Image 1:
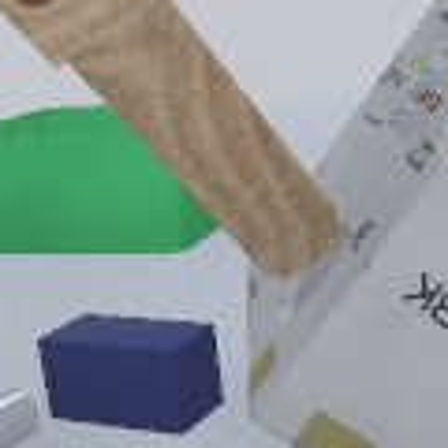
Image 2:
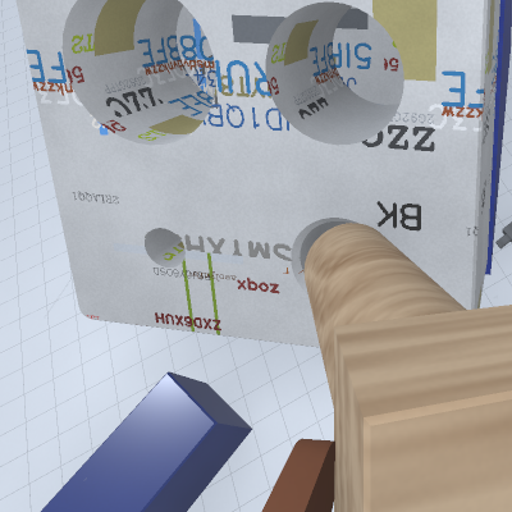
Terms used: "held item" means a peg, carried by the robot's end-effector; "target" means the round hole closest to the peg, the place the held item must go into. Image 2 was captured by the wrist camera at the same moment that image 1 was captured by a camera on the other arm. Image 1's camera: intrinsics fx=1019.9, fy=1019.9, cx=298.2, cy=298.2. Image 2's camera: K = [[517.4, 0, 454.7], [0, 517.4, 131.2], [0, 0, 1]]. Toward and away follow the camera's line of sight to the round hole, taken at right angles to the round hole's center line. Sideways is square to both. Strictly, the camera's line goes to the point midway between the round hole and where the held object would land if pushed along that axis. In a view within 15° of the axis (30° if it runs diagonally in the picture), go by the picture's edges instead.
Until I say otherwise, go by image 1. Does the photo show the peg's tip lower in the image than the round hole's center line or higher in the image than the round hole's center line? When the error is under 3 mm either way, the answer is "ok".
higher

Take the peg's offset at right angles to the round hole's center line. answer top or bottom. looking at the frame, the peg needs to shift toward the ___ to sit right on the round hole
bottom

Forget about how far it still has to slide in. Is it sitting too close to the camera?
Yes

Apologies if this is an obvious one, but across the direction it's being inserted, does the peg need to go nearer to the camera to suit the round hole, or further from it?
further

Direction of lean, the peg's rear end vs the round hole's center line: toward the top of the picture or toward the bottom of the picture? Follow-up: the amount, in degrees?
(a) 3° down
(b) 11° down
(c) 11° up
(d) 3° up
c

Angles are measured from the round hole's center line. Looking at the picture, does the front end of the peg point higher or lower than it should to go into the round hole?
lower

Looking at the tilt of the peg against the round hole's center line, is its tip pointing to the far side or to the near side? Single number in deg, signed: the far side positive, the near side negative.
30

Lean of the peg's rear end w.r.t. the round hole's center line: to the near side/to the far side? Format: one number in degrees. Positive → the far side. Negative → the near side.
-30
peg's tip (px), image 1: [295, 235]
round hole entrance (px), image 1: [312, 271]
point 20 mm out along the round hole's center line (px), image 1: [249, 228]
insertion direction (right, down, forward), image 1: [0.81, 0.54, 0.22]
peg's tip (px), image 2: [350, 267]
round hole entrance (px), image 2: [341, 266]
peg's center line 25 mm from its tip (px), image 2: [366, 293]
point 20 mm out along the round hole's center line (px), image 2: [314, 306]
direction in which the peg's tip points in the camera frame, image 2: [-0.33, 0.01, 0.94]
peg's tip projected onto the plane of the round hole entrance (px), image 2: [362, 249]
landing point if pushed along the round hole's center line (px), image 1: [329, 258]

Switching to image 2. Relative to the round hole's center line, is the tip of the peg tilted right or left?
left

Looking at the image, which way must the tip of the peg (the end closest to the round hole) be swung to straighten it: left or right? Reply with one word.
right
